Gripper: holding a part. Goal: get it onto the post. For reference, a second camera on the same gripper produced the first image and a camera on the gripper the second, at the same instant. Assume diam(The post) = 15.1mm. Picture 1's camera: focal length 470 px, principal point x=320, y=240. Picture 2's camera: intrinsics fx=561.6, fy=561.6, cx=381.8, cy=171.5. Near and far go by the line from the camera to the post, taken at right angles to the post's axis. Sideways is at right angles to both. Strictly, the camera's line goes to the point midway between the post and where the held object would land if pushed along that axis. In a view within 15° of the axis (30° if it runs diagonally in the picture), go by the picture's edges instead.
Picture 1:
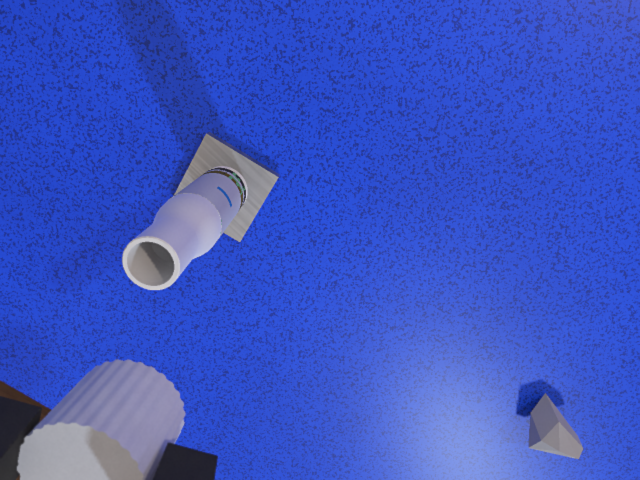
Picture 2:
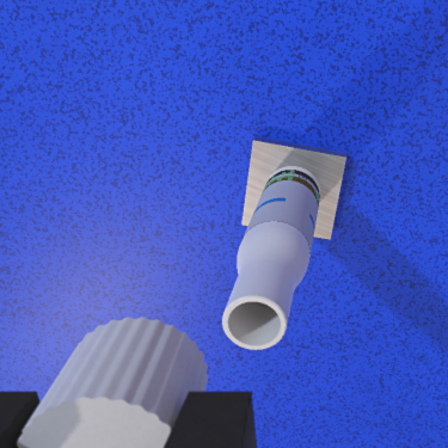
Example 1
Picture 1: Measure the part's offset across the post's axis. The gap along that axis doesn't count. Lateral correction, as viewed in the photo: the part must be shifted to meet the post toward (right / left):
Left

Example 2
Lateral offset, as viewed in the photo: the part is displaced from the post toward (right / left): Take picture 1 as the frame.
Right

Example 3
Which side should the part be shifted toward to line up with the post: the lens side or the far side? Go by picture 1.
the lens side

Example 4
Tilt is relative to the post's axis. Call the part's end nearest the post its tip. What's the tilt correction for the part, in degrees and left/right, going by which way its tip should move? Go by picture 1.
3° left

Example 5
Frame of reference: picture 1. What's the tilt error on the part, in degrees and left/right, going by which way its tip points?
3° right
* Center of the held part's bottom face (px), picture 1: x=131, y=407
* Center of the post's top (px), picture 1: x=150, y=264
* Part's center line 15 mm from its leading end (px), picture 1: x=91, y=463
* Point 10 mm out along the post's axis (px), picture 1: x=134, y=280
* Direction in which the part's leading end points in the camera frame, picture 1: [0.09, -0.31, 0.95]
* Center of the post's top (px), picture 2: x=254, y=324
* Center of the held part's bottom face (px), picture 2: x=140, y=372
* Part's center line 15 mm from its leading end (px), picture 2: x=109, y=442
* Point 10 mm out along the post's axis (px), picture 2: x=246, y=351
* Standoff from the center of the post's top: 33 mm
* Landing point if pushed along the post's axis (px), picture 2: x=194, y=272
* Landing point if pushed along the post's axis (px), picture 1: x=182, y=324
